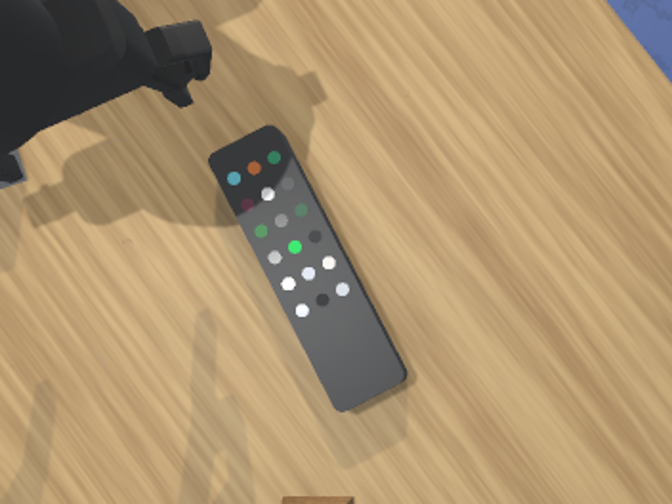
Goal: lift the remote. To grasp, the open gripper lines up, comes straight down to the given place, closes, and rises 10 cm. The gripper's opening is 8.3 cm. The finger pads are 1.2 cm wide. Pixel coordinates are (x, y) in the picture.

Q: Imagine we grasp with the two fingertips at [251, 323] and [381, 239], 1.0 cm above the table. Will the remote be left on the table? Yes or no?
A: No
